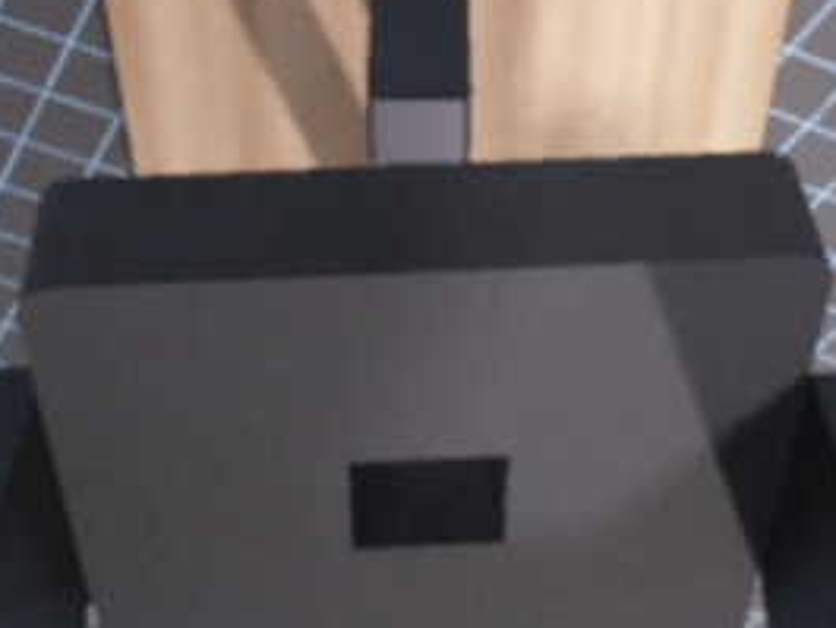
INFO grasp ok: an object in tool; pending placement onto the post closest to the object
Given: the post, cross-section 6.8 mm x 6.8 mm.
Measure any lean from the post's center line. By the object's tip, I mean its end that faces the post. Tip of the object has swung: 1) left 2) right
1
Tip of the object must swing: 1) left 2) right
2
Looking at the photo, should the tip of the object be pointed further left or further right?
It should be pointed further right.
